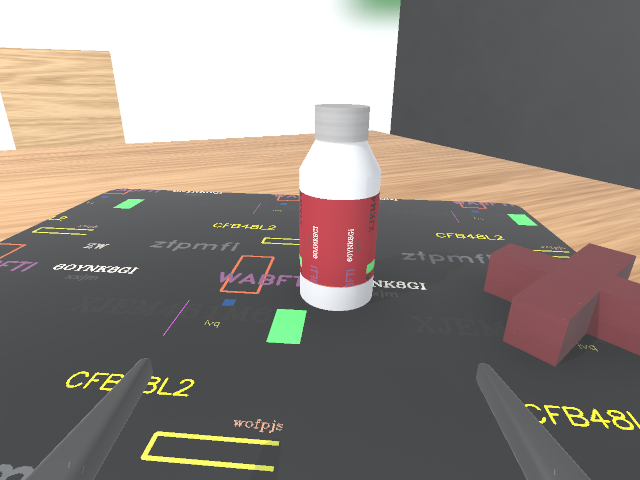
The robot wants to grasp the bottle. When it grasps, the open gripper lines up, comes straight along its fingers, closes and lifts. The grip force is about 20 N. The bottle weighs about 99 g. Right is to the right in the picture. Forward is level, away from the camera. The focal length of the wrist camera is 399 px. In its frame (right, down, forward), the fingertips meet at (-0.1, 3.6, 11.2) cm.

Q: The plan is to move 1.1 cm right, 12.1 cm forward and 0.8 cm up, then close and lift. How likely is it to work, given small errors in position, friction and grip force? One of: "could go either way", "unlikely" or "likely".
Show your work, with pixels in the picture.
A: Open fingertips: (255, 205) and (420, 208)
Their height above the table: 5.6 cm
Way in: clear.
The fingers overlap it by 1.8 cm from their tips.
Width at the pads: 4.2 cm
Once gripped, the pads press on it about 10° from head-on.
Weight: about 99 g
Center of mass: (338, 218)
The pads can hold that.
Answer: likely
